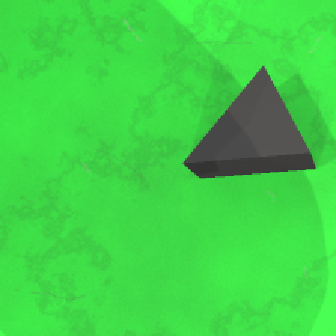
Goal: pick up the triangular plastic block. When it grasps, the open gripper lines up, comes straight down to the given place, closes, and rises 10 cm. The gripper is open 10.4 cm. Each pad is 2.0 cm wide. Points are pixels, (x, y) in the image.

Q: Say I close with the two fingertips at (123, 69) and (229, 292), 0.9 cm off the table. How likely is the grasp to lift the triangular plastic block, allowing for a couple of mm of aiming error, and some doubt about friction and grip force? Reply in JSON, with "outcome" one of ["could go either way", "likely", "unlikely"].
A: {"outcome": "could go either way"}
